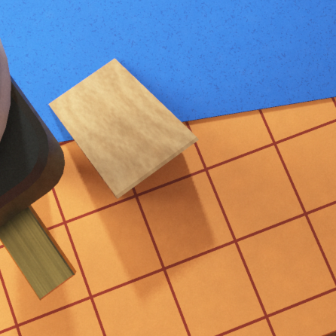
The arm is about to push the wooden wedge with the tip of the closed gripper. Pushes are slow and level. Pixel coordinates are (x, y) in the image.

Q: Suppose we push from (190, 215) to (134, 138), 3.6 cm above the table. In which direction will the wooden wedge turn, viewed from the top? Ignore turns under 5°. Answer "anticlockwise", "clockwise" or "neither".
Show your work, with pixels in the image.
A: In the image, it goes mostly up.
The center of mass is at (126, 137). Projected to the push's height, it's at (128, 130).
The push's line passes through the center of mass.
Pushing up, through the center of mass, slides it with almost no turn.
Answer: neither
